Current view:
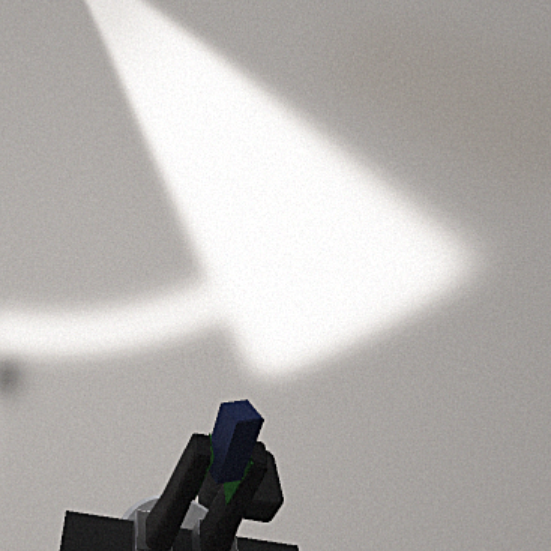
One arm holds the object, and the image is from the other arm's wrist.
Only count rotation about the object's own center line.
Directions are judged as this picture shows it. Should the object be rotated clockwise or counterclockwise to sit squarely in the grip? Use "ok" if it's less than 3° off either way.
clockwise
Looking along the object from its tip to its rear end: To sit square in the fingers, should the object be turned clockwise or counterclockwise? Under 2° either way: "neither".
clockwise
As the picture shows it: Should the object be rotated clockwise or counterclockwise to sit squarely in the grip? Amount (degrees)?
clockwise, 20°
